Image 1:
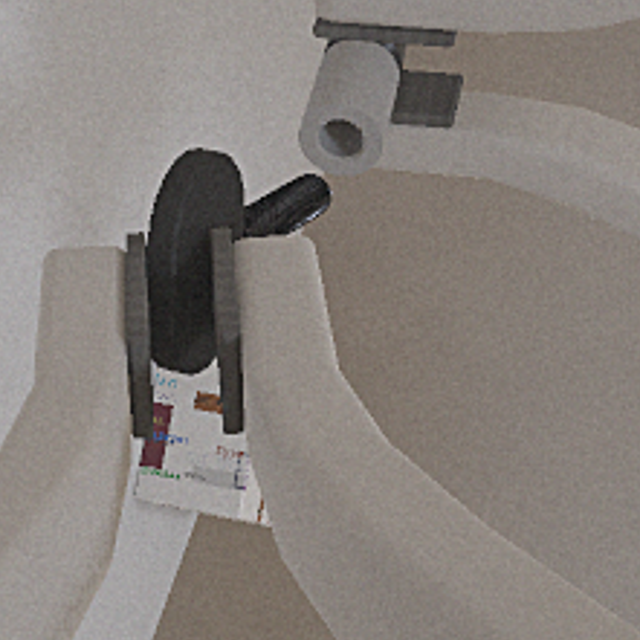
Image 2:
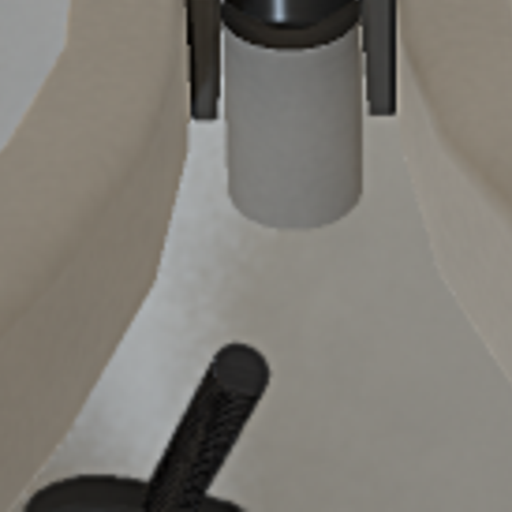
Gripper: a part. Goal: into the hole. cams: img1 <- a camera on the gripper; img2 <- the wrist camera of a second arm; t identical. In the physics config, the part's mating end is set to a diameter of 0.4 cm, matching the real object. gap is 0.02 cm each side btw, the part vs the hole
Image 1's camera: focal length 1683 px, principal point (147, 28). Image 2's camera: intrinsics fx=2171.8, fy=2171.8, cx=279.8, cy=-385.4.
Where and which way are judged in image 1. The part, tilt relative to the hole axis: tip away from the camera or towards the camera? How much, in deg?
Away, 16.2°
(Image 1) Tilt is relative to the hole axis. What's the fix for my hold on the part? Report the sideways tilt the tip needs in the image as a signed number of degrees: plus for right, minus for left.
-18.1°
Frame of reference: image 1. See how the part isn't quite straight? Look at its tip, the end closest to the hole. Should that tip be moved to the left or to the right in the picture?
Left
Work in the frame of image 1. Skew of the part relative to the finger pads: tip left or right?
Right
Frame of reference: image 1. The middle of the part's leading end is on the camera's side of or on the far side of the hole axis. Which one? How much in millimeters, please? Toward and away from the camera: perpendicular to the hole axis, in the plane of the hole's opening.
Camera's side, 3.6 mm
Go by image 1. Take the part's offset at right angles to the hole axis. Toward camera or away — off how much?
3.6 mm toward the camera.
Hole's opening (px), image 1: (340, 140)
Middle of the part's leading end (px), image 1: (312, 194)
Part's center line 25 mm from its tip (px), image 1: (184, 269)
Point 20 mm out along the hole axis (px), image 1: (305, 265)
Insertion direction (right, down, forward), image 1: [0.25, -0.49, 0.83]
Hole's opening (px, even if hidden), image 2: (295, 186)
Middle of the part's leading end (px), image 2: (242, 368)
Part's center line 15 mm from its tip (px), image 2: (175, 489)
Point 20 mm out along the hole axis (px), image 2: (301, 435)
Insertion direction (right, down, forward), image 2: [-0.02, -0.92, -0.39]
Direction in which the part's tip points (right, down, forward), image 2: [0.31, -0.76, -0.58]
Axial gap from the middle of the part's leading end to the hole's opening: 14.4 mm
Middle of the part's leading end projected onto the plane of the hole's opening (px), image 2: (235, 185)
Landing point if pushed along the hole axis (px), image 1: (337, 108)
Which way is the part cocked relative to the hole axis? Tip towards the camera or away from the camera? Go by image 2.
Towards
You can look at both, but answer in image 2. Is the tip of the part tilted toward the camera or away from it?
toward
